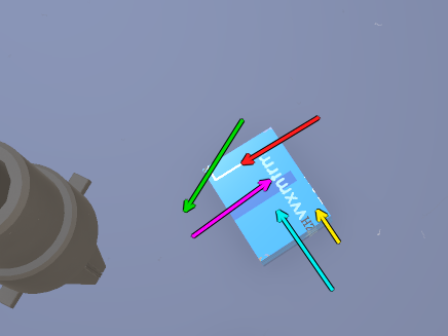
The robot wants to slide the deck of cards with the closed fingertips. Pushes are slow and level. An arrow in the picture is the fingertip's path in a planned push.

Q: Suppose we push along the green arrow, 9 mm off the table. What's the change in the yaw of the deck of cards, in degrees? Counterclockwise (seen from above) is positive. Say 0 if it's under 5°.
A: 20
